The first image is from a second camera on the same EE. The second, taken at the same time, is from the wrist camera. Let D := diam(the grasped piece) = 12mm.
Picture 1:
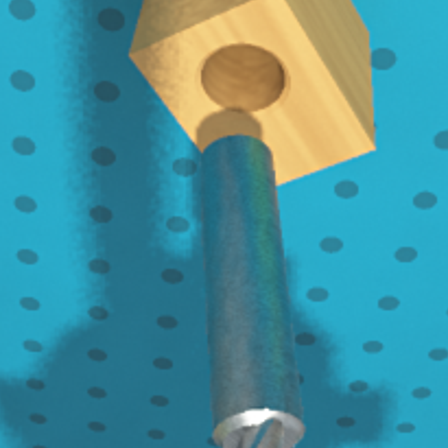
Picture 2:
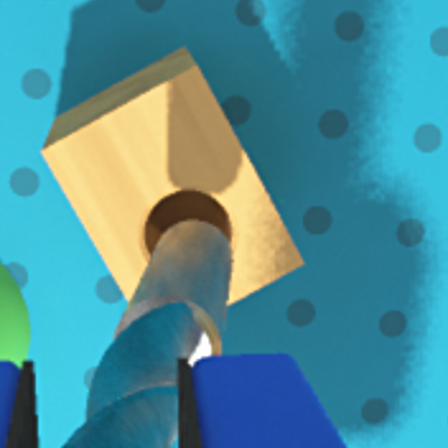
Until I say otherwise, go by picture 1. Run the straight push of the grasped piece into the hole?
No. Swing the grasped piece's back end 7 degrees left and 3 degrees toward the camera, pivoting on its leading end. Then slide it straight in.
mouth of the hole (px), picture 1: (242, 82)
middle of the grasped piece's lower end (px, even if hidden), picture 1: (236, 156)
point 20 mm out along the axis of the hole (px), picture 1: (234, 157)
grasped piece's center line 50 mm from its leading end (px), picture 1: (258, 427)
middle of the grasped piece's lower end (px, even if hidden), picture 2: (194, 257)
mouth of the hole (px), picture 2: (188, 234)
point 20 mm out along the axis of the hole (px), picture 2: (195, 266)
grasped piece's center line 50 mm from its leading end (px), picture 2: (167, 346)
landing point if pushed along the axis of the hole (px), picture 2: (187, 229)
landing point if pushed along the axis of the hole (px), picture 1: (243, 86)

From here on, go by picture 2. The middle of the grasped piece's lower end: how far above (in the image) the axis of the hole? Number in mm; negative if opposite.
0.9

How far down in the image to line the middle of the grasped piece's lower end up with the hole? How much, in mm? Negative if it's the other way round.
0.9
